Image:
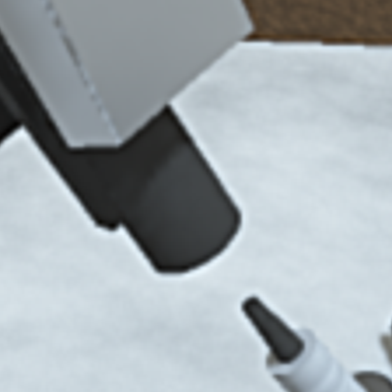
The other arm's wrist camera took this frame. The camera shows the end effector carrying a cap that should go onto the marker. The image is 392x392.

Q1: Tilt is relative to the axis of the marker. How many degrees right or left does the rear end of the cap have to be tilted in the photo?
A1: 6° left.

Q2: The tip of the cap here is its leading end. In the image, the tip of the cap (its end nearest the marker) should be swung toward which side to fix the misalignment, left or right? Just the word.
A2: right

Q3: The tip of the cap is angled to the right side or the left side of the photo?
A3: It is angled to the left side.

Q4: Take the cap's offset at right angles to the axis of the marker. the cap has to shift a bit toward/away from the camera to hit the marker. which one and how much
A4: toward, 1.5 mm

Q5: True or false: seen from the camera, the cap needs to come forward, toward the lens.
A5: True

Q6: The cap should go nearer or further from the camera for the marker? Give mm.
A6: Nearer, 1.5 mm.
